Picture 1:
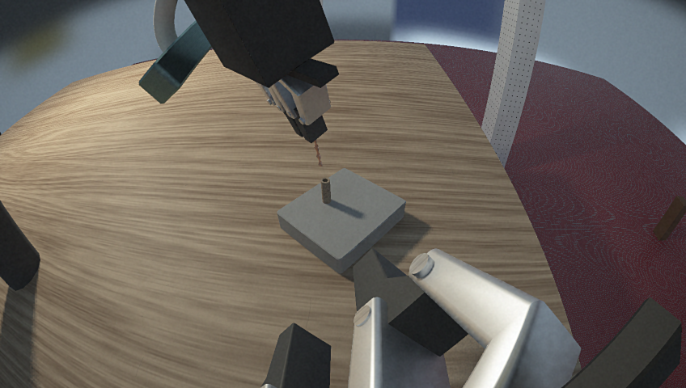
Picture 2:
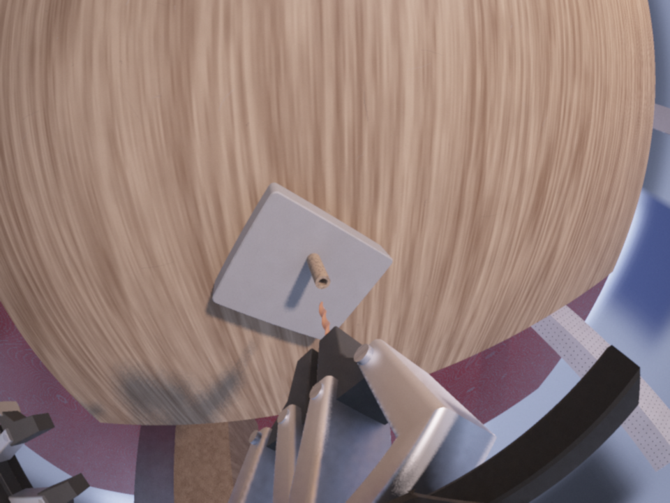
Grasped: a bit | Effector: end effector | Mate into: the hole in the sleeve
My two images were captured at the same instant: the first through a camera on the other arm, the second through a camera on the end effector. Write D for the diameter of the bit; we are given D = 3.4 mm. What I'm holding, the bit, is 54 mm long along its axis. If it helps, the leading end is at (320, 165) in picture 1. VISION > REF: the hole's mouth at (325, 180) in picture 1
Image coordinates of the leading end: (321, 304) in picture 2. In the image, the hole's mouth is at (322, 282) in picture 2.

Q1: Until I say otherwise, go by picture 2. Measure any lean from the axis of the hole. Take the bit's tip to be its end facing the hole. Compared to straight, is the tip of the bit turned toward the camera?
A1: No
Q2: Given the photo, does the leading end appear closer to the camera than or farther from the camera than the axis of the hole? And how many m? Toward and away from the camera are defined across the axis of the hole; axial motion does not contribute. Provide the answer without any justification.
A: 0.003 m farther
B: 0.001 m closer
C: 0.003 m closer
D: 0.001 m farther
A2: C
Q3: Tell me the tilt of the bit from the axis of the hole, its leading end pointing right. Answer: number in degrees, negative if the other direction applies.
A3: 3.2
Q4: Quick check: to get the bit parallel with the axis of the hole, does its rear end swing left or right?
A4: Right
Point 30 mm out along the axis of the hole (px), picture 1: (323, 150)
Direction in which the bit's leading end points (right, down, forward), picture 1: [0.12, 0.70, 0.70]
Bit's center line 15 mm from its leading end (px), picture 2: (326, 325)
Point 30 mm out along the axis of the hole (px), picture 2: (339, 322)
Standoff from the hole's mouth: 0.019 m
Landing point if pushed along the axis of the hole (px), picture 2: (312, 281)
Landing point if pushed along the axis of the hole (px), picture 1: (322, 183)
